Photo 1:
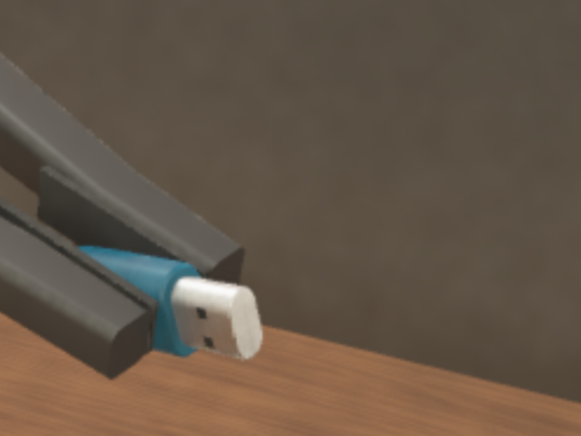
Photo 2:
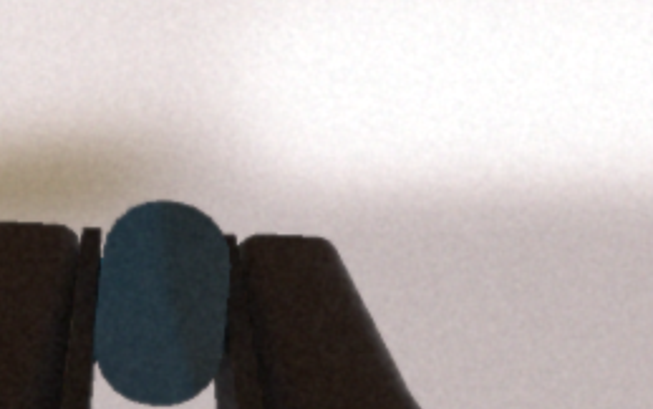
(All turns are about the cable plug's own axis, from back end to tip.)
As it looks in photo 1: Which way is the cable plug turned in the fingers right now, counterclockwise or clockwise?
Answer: counterclockwise

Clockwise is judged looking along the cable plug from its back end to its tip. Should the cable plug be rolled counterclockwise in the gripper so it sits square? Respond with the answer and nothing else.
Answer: yes

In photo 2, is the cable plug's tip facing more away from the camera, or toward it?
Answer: away
